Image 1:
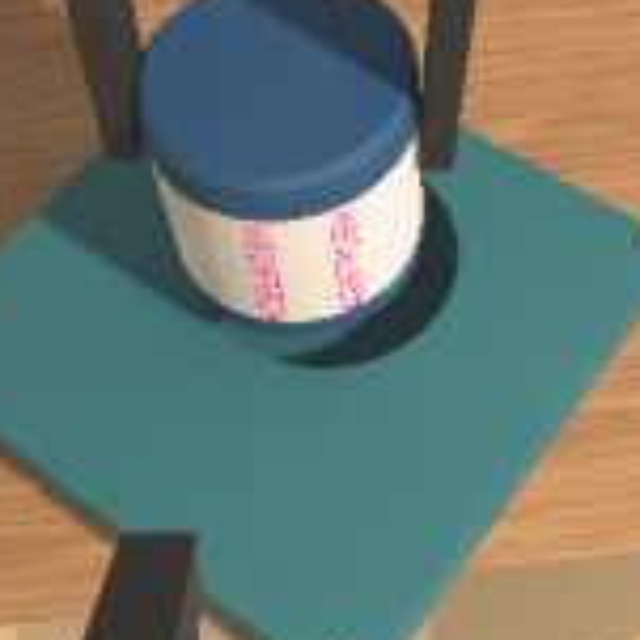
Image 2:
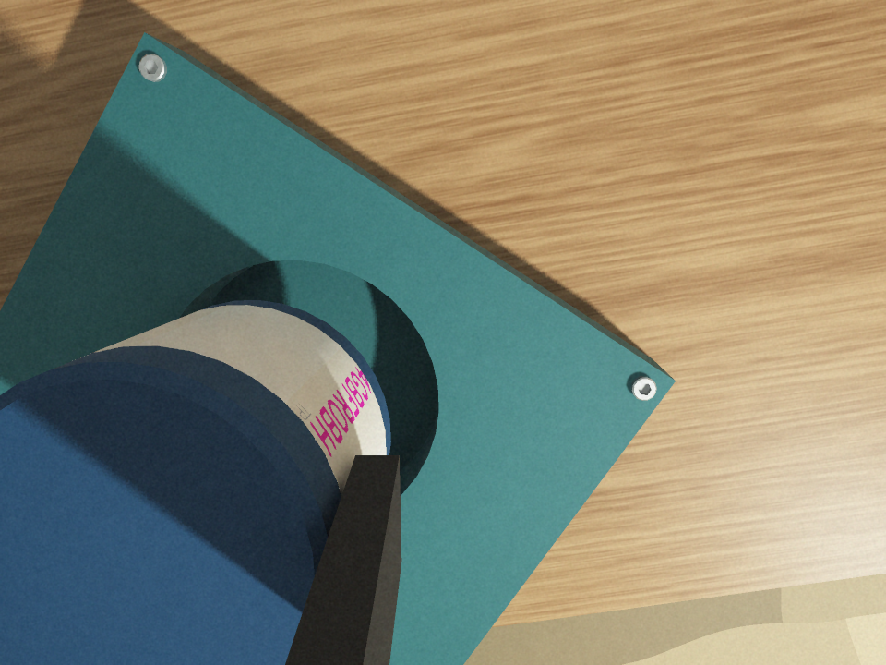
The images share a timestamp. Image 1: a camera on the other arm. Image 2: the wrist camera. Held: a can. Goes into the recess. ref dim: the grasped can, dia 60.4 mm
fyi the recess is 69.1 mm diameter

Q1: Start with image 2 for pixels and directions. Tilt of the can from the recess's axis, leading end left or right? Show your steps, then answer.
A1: Leading end at (261, 429)
50 mm back along its center line: (160, 530)
If it were straight, that would be at (172, 532)
The difference has a component of 11.2 px left
At about 6.14 px/mm, that's 11.2 / 6.14 = 1.8 mm
Its tail end leans asin(1.8 / 50) = 2° that way, so its leading end points right
So: right

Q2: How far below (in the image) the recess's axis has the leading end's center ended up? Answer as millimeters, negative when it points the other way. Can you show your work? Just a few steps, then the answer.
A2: Leading end at (261, 429), recess at (297, 402)
Gap along the axis ≈ 11.2 mm
Pushed straight in, it lands at (274, 414)
Its miss has a component of 12.2 px down in the image
Scale that way ≈ 3.95 px/mm
Offset = 12.2 / 3.95 = 3.1 mm
So: 3.1

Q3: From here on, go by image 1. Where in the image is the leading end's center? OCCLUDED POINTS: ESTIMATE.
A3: (300, 236)

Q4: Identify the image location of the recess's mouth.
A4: (325, 251)

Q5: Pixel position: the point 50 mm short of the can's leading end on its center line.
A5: (279, 106)

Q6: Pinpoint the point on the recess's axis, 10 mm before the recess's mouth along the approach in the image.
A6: (324, 229)

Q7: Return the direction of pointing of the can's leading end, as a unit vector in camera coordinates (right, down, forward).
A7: [0.10, 0.50, 0.86]

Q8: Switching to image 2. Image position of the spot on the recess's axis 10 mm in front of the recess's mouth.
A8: (286, 414)

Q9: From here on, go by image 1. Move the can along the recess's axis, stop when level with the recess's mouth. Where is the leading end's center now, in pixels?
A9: (303, 260)
